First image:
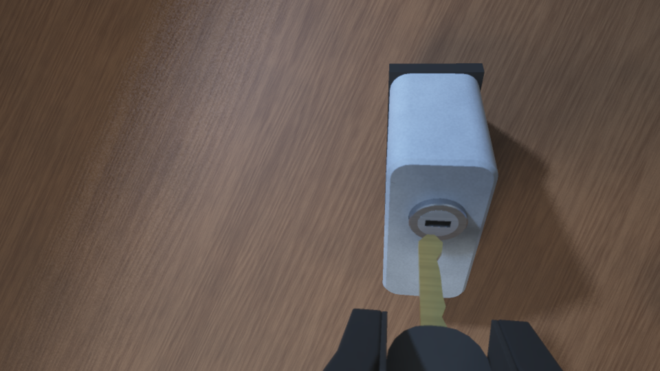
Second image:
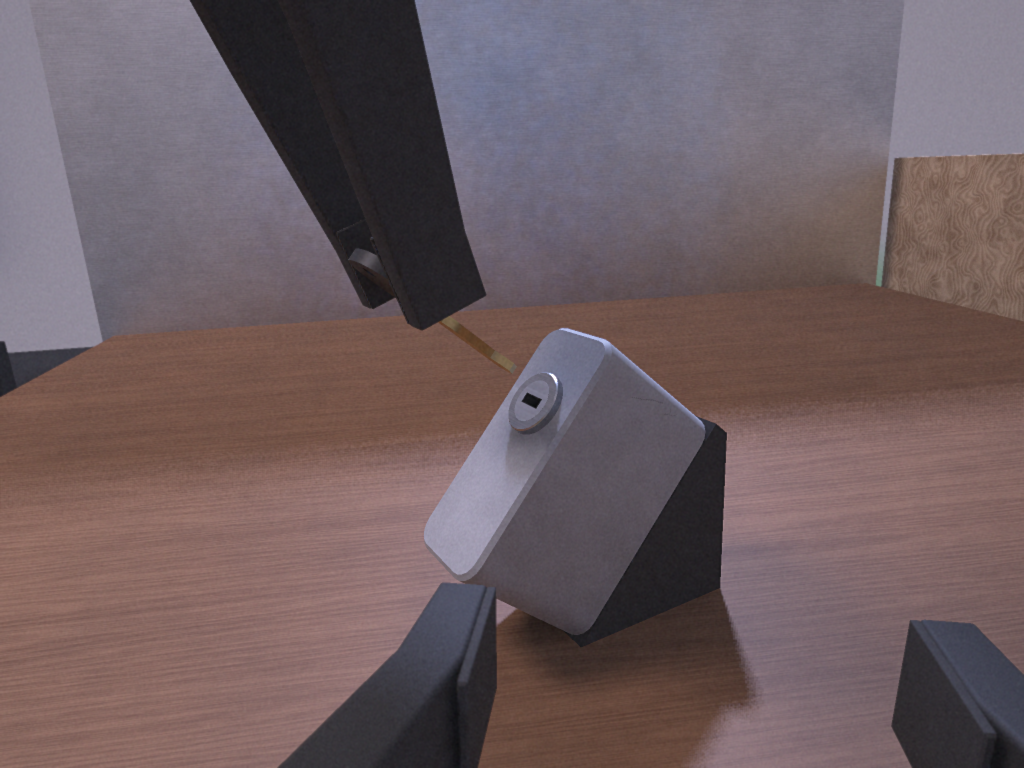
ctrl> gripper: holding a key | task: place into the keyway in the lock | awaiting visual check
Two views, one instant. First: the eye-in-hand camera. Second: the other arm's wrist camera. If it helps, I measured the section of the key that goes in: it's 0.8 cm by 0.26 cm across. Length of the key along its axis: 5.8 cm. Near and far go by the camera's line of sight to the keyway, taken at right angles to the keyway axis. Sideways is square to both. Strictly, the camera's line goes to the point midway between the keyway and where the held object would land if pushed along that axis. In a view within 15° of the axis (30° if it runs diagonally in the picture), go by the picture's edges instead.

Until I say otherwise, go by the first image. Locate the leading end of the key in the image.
(430, 236)
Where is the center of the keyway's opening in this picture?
(437, 223)
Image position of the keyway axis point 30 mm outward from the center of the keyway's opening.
(443, 301)
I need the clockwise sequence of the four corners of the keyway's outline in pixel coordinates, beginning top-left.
(425, 220), (451, 221), (450, 227), (424, 226)
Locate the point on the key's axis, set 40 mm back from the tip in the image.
(436, 358)
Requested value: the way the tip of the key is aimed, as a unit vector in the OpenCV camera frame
[0.12, -0.71, 0.69]
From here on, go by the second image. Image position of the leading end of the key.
(512, 369)
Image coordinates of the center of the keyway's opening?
(531, 400)
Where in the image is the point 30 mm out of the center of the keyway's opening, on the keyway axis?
(459, 348)
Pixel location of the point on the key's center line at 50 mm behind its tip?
(381, 272)
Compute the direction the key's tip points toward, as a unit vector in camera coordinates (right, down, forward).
[0.68, 0.49, 0.54]
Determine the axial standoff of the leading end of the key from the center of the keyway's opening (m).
0.010 m
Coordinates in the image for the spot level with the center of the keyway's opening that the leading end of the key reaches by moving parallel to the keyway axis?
(533, 385)
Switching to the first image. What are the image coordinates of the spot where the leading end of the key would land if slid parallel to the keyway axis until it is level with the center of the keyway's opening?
(429, 214)
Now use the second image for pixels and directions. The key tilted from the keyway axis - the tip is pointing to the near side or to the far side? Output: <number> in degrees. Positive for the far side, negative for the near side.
0
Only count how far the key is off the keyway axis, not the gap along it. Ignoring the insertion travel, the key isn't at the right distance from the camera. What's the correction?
Bring it closer to the camera.
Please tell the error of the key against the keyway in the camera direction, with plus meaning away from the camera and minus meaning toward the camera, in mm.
+4 mm
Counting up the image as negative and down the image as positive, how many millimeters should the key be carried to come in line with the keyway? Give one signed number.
+4 mm
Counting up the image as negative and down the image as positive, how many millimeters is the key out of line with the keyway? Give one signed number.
-4 mm
